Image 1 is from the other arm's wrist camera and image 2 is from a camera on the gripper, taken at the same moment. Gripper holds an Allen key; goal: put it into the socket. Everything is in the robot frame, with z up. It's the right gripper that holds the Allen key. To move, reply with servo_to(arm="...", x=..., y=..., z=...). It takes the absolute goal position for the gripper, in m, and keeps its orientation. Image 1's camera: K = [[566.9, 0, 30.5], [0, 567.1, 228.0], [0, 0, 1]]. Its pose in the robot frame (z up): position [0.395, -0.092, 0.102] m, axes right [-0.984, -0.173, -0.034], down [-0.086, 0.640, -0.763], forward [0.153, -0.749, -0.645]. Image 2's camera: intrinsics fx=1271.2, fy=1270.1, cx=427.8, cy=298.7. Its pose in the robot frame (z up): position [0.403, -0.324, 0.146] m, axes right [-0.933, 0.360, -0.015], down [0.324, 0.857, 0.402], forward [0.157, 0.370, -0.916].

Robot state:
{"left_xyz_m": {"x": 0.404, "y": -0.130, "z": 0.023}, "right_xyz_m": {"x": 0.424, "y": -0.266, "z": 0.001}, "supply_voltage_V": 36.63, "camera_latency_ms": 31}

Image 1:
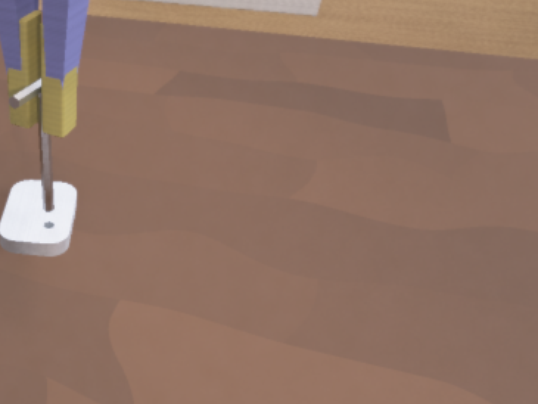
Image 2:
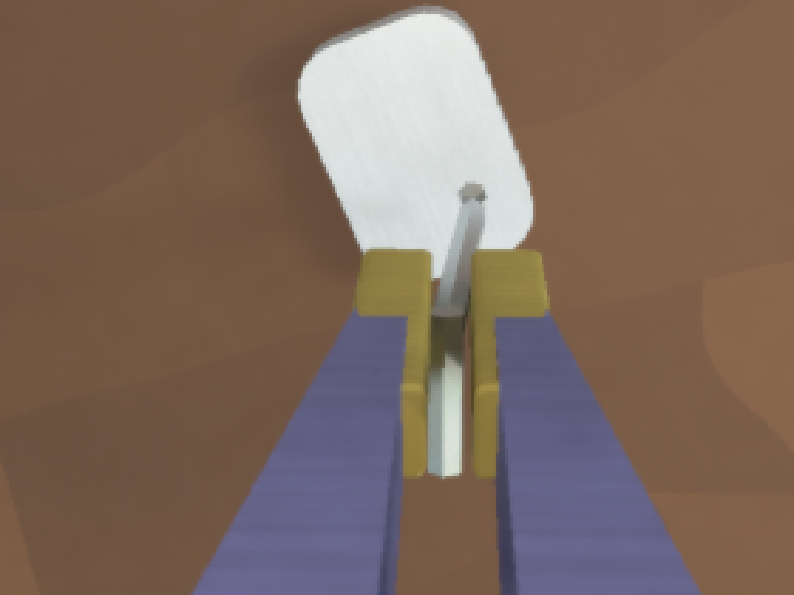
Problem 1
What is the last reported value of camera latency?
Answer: 31 ms
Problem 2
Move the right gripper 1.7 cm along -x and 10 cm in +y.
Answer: servo_to(arm="right", x=0.407, y=-0.166, z=0.001)
